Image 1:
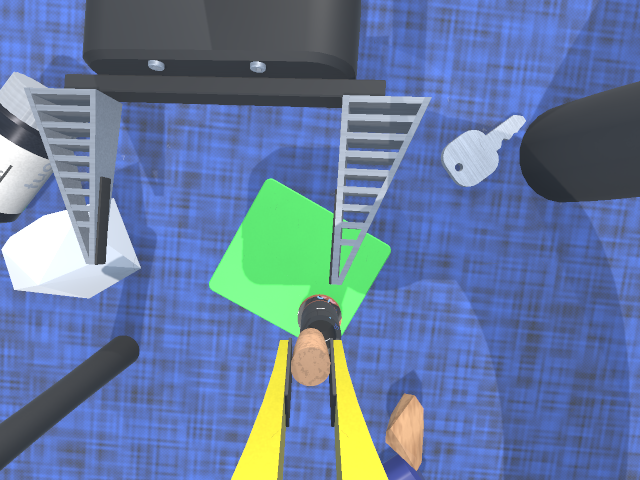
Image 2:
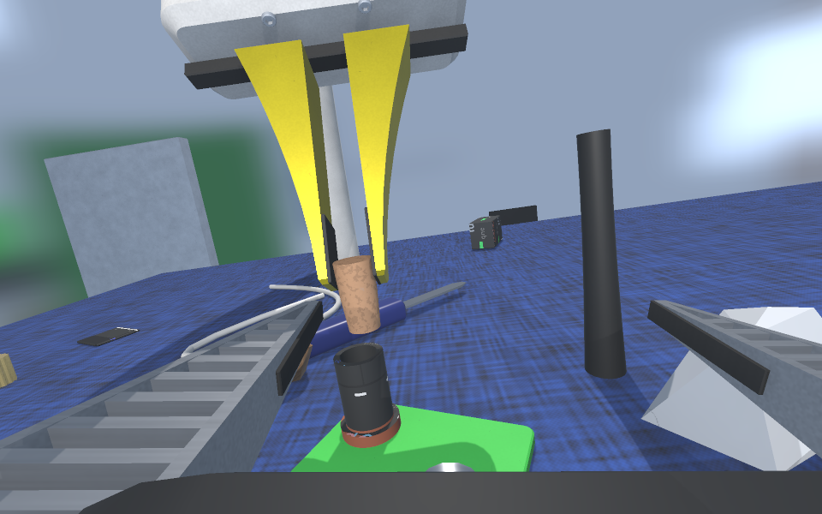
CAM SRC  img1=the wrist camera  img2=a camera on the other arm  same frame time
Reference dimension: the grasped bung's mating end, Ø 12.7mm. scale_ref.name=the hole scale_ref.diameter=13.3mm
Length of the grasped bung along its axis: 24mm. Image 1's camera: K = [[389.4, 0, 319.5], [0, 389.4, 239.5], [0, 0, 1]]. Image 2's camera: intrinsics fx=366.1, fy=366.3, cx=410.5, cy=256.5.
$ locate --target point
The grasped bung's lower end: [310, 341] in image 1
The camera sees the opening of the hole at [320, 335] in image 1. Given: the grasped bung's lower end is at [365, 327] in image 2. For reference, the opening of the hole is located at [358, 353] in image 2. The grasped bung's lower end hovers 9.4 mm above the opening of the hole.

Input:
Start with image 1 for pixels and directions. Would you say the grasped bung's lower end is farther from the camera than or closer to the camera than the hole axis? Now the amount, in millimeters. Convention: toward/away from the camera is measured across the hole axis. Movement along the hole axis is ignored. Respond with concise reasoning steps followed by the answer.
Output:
Image 1: tip at [310, 341], hole at [320, 335]
Image 2: tip at [365, 327], hole at [358, 353]
Let g be the gap along the axis, d the offset away from image 1's camera, and s the offset to the right in image 1
s ≈ -4.0 mm
In image 1 it looks 2.1 mm out along the axis: 0.33 g + 0.94 d + 0.03 s = 2.1
In image 2 it looks 8.0 mm out along the axis: 0.92 g + 0.4 d + 0.06 s = 8.0
Solving: g = 9.4 mm, d = -0.9 mm
Answer: 0.9 mm closer
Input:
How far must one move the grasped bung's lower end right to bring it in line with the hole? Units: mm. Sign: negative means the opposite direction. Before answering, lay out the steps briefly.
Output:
Tip at [310, 341], hole at [320, 335]
Gap along the axis ≈ 9.4 mm
Pushed straight in, it lands at [310, 333]
Its miss has a component of 9.6 px left
Scale that way ≈ 2.39 px/mm
Offset = 9.6 / 2.39 = 4.0 mm
Answer: 4.0
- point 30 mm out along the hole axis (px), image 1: [322, 365]
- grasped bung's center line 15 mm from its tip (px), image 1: [310, 356]
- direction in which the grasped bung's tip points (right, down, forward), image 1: [-0.02, -0.09, 1.00]
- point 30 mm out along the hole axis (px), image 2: [342, 270]
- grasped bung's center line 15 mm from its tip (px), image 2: [357, 285]
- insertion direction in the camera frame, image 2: [0.14, 0.97, 0.19]
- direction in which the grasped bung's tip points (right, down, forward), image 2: [0.15, 0.97, 0.18]
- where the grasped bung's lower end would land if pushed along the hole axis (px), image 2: [369, 352]
